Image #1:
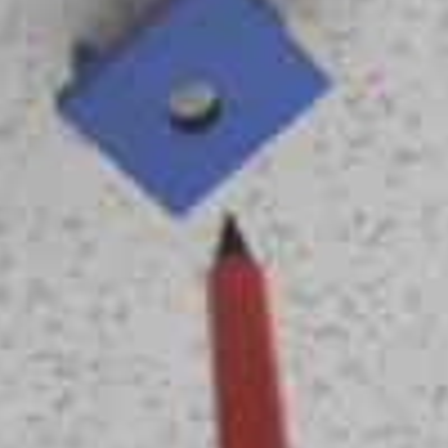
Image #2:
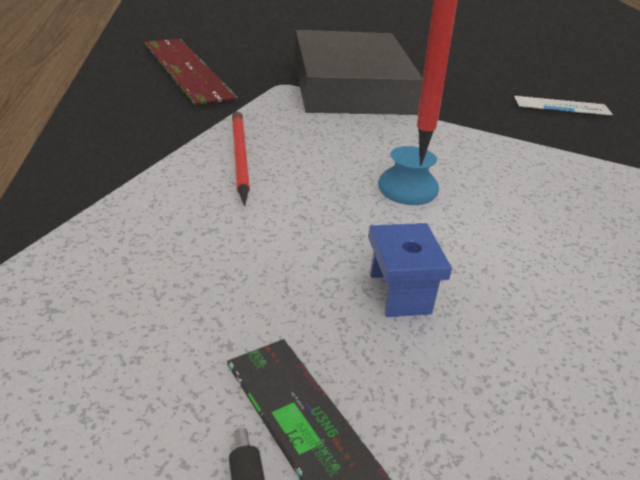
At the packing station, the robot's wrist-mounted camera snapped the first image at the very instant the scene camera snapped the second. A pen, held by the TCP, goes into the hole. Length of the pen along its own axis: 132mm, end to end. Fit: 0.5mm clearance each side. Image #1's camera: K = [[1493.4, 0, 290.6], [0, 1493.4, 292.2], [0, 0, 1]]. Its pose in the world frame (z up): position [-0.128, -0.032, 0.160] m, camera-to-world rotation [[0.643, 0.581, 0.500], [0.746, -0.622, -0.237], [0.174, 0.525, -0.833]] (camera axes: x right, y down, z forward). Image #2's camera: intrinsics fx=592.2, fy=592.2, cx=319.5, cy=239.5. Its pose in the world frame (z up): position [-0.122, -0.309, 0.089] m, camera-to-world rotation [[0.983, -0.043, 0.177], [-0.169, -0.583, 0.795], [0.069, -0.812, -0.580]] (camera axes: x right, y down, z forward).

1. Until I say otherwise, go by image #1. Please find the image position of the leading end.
(228, 212)
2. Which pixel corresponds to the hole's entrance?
(194, 109)
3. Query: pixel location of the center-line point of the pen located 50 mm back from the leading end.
(248, 409)
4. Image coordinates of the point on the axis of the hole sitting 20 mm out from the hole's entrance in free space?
(208, 160)
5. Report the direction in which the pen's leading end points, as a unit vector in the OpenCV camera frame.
[-0.08, -0.53, 0.85]
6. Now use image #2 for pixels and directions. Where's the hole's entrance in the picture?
(411, 246)
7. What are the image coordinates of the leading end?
(420, 165)
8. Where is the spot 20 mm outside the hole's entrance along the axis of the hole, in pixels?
(418, 212)
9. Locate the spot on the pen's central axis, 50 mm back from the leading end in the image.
(436, 59)
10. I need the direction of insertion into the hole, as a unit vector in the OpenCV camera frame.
[-0.07, 0.81, 0.58]
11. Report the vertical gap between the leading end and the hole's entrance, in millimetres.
43.9 mm
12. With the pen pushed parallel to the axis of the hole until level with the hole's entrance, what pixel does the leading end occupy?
(405, 244)
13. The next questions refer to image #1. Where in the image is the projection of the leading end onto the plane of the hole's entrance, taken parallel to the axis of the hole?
(193, 92)
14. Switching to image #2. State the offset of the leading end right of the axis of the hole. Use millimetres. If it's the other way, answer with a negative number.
-3.1
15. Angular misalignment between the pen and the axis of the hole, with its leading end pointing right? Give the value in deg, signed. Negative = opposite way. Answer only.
1.8
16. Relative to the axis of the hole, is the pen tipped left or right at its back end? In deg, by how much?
left, 1.8°
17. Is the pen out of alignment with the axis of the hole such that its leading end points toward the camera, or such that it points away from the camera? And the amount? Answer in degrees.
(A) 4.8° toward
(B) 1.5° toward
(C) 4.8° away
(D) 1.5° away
C
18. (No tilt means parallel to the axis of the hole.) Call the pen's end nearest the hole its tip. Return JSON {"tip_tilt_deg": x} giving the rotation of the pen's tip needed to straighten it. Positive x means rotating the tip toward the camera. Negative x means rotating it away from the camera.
{"tip_tilt_deg": 4.8}
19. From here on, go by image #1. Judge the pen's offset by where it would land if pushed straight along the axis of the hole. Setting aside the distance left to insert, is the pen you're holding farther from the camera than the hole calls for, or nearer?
Nearer
